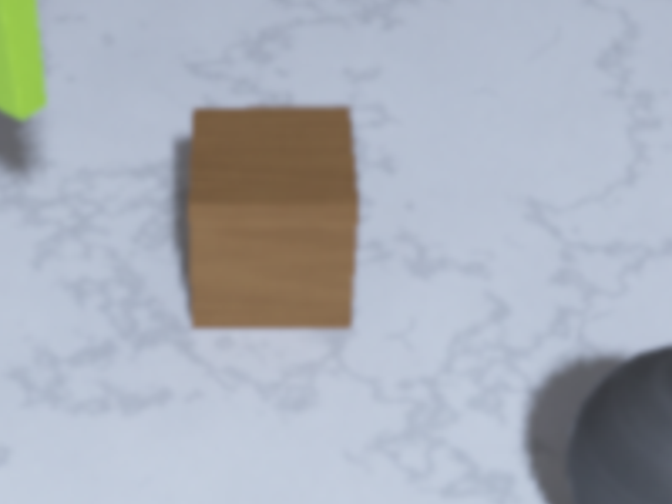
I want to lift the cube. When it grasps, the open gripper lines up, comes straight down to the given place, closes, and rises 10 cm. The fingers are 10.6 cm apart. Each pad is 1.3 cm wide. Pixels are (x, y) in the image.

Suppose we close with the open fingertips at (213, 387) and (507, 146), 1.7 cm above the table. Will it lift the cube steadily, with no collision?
No.
